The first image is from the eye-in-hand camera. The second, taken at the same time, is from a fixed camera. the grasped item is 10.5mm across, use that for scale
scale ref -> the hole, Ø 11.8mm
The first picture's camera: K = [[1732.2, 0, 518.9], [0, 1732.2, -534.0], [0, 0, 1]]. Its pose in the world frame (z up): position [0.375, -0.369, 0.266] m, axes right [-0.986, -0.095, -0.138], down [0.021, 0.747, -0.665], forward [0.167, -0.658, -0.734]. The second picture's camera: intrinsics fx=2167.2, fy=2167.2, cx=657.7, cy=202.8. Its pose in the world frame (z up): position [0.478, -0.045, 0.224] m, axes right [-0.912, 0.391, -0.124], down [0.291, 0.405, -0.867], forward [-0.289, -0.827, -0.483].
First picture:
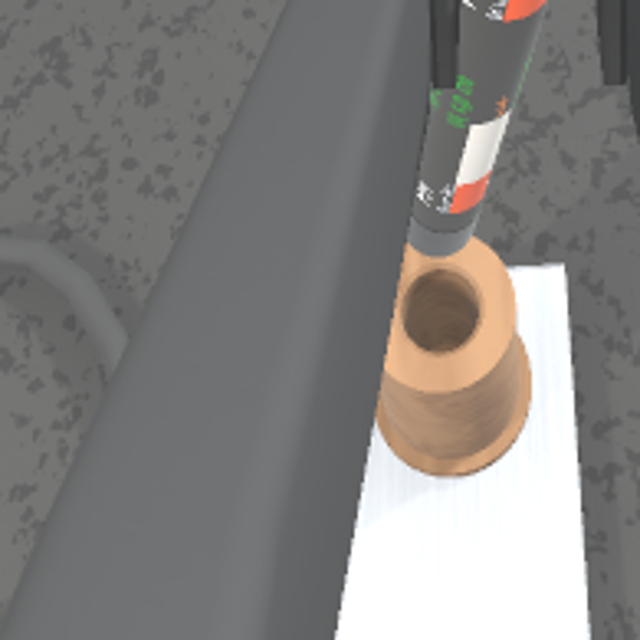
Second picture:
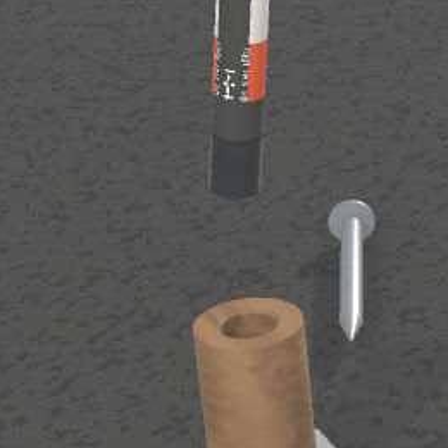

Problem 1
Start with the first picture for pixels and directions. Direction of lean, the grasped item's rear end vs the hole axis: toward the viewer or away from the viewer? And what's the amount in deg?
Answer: Toward, 5°
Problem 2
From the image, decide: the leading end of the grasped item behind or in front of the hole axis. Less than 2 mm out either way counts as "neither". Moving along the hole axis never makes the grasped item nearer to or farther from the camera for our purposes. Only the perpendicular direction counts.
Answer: Behind
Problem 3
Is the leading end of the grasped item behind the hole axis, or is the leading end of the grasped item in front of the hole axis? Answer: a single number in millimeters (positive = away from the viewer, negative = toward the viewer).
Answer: 2.8
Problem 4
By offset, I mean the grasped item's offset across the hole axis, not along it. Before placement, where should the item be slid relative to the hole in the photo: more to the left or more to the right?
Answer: It should be slid more to the left.
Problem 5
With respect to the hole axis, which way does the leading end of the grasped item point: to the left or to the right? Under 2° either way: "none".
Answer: Left
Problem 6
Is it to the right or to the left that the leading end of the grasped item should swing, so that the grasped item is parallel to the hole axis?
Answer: Right
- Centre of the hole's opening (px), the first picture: (439, 308)
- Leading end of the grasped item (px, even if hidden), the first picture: (437, 219)
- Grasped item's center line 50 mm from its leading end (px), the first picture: (468, 100)
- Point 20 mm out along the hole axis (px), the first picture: (433, 263)
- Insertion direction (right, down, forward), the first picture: [0.01, 0.68, 0.74]
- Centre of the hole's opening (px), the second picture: (248, 323)
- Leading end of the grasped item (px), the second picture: (234, 192)
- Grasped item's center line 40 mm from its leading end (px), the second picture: (242, 11)
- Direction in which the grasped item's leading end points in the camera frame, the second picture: [-0.13, 0.89, 0.43]
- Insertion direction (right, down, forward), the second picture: [0.02, 0.90, 0.43]
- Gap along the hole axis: 28.8 mm
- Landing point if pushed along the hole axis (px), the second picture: (247, 316)
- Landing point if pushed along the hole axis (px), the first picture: (446, 287)
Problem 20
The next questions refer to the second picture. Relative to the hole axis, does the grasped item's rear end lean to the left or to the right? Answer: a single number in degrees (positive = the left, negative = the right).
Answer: -8
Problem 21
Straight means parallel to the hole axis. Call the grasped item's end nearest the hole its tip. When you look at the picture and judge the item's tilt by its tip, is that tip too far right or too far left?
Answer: The tip is too far left.
